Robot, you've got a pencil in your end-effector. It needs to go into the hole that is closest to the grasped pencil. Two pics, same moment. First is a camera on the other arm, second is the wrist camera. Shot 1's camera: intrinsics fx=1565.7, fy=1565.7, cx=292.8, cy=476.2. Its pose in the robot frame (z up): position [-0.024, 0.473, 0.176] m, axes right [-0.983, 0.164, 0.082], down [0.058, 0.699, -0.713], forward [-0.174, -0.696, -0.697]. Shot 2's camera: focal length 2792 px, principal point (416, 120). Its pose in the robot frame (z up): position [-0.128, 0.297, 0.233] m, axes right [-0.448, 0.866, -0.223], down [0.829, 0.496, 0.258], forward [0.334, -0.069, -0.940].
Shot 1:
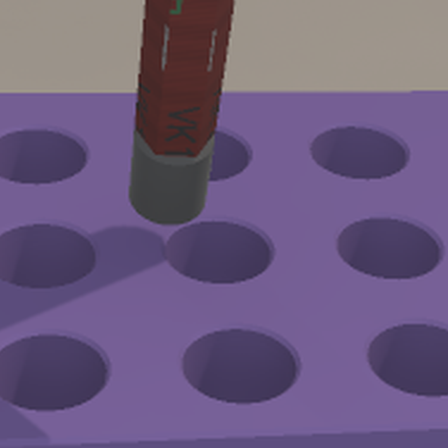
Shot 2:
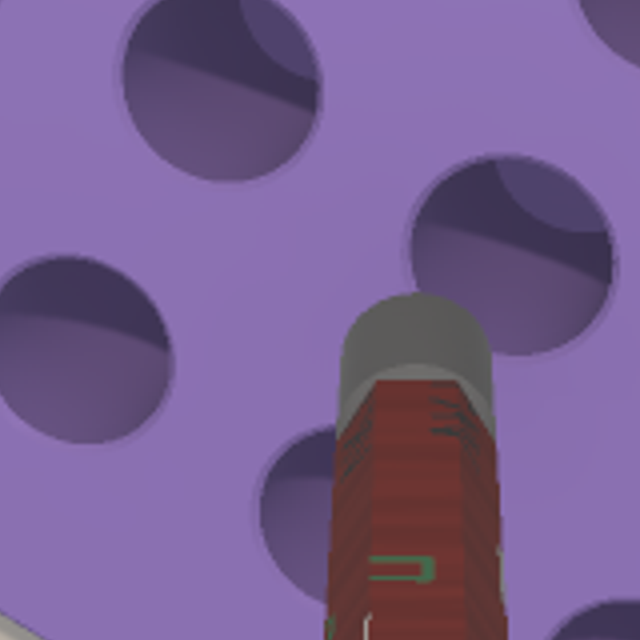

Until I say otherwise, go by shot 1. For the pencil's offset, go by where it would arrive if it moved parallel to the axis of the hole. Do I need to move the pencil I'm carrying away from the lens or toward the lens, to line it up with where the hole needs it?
I need to move it toward the lens.
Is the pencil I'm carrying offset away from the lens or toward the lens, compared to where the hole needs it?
It's offset away from the lens.
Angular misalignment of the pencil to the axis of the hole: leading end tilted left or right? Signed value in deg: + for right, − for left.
-4
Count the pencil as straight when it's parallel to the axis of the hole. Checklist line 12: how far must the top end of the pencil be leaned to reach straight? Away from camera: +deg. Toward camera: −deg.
13°
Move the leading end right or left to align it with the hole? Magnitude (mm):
7.5 mm right
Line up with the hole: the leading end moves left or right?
right
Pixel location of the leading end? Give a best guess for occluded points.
(166, 200)
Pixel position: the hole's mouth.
(218, 248)
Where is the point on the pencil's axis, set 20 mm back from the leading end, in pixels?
(179, 95)
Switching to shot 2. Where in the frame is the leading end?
(416, 356)
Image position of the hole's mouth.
(509, 260)
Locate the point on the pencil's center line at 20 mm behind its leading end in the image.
(416, 486)
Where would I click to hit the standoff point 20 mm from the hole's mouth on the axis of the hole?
(451, 353)
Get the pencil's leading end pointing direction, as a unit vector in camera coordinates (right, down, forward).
[0.00, -0.34, 0.94]
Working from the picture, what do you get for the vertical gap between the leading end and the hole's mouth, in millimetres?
6.8
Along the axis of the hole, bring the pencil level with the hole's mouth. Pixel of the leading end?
(436, 324)
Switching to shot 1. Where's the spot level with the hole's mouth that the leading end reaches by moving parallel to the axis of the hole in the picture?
(165, 240)
